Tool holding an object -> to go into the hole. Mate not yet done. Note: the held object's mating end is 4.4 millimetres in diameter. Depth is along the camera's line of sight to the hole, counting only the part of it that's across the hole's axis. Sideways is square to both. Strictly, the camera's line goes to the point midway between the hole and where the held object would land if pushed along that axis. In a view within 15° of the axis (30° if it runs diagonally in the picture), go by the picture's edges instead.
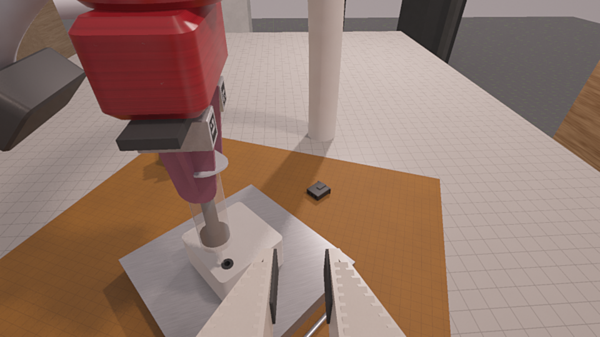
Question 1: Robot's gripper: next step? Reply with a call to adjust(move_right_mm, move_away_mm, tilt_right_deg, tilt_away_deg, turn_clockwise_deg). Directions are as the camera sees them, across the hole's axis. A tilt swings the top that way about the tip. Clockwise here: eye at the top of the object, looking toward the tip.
adjust(3.9, 0.8, 0, -5, 0)
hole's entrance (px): [227, 263]
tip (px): [221, 261]
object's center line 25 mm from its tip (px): [216, 239]
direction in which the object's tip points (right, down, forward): [0.02, 0.84, 0.54]
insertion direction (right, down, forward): [-0.01, 0.80, 0.60]
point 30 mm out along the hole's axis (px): [221, 239]
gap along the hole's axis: 5.9 mm
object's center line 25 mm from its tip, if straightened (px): [216, 241]
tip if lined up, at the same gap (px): [226, 259]
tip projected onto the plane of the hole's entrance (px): [222, 265]
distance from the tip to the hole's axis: 3.9 mm
